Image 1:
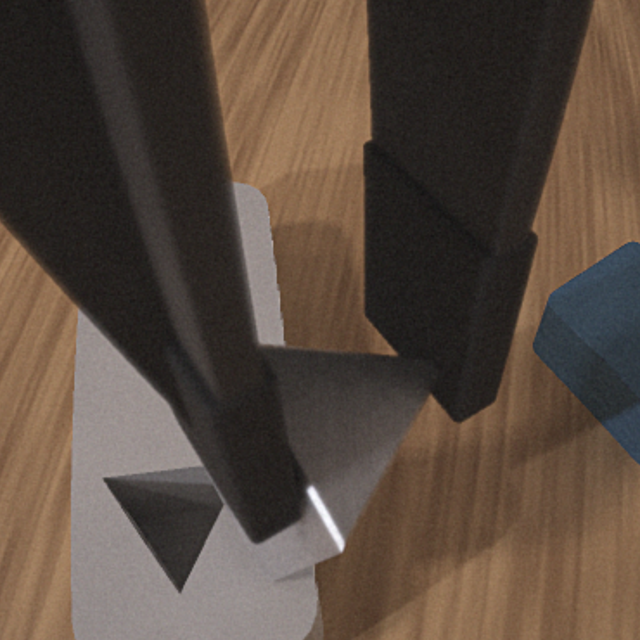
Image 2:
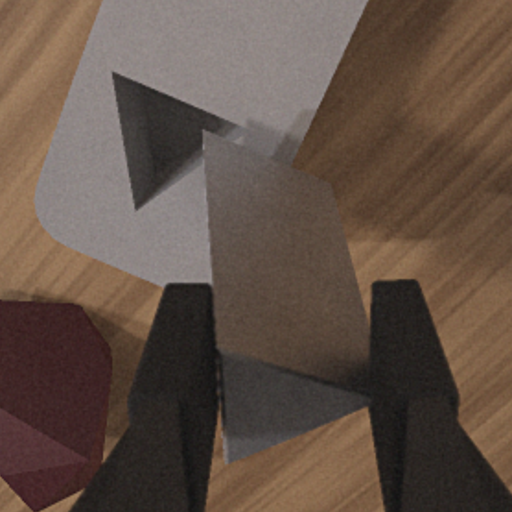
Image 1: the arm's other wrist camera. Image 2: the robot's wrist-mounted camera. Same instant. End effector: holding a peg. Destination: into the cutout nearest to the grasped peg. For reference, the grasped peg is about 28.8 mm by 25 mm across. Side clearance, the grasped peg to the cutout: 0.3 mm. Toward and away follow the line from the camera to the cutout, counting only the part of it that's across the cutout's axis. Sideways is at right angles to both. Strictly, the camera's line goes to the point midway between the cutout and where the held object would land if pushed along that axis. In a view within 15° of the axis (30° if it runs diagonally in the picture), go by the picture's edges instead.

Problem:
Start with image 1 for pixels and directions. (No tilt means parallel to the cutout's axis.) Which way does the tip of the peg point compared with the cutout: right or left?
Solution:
Left
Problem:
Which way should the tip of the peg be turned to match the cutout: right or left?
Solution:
Right
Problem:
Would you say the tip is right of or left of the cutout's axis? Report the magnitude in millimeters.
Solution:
17.4 mm right
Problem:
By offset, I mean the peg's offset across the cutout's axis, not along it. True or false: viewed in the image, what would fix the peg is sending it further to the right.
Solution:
False
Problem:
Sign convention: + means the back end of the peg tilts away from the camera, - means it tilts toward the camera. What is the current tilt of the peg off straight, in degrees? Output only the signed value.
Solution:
-17
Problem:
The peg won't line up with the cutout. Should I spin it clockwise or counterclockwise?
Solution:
Spin it 6° counterclockwise.
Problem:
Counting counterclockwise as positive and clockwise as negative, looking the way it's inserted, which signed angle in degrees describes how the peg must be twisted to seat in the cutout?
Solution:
6°
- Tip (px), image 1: [267, 495]
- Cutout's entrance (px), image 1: [174, 509]
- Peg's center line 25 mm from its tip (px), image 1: [294, 466]
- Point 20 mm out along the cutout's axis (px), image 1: [149, 468]
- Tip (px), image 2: [247, 186]
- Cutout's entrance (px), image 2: [164, 138]
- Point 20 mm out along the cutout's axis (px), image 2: [146, 170]
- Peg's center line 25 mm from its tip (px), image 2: [258, 273]
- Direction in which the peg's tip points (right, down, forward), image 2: [-0.11, -0.58, 0.81]
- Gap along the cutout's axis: 4.0 mm
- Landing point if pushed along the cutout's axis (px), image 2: [248, 180]
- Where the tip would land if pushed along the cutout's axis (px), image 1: [270, 503]
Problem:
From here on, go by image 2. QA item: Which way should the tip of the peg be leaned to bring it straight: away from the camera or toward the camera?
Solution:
The tip should be leaned 14° away from the camera.
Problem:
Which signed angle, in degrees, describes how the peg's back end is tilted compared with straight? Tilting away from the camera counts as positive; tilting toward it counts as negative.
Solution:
+14°
